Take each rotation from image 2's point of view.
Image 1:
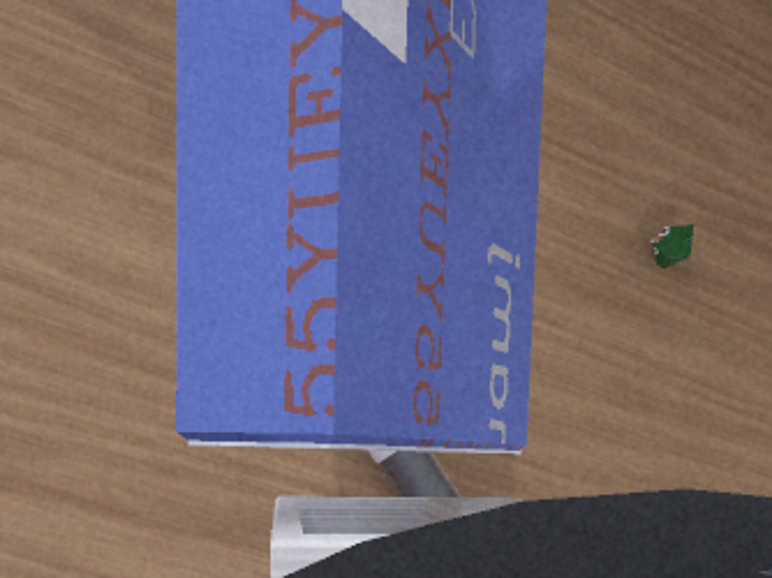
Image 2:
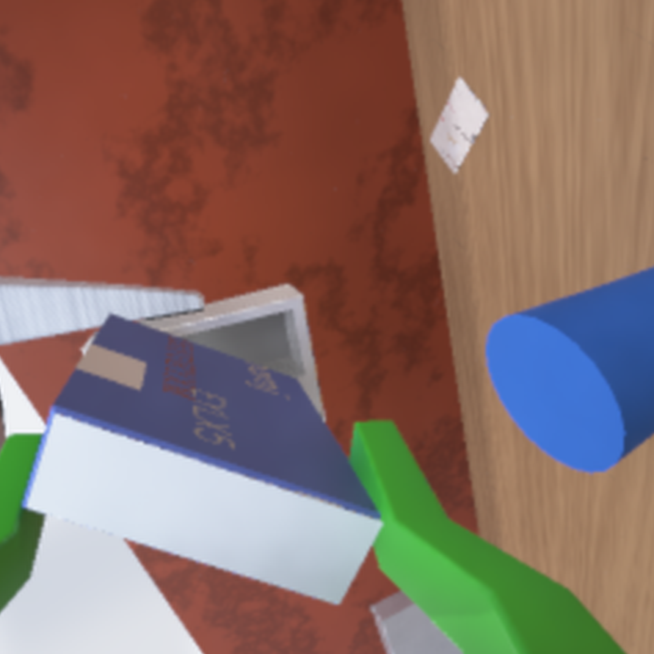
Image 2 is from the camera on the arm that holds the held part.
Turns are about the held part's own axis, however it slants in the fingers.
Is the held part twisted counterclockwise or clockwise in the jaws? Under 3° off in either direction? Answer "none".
clockwise
